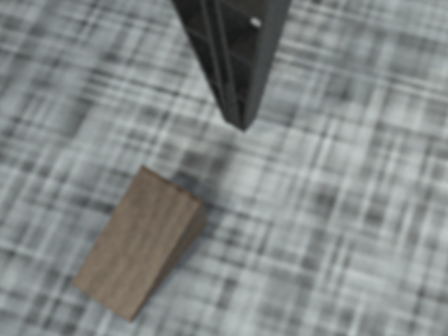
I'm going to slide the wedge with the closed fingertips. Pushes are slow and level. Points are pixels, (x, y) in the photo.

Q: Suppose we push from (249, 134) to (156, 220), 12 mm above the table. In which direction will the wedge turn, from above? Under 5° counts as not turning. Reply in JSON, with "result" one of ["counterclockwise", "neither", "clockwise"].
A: {"result": "neither"}
